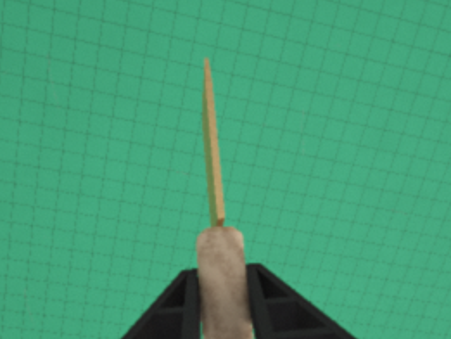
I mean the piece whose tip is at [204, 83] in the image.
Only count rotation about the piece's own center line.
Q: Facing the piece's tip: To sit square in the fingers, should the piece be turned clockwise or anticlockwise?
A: clockwise
